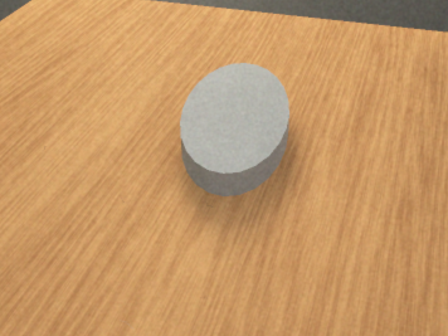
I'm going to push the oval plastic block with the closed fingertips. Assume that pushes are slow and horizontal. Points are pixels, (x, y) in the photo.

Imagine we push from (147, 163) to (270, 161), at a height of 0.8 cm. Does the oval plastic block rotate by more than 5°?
Yes.
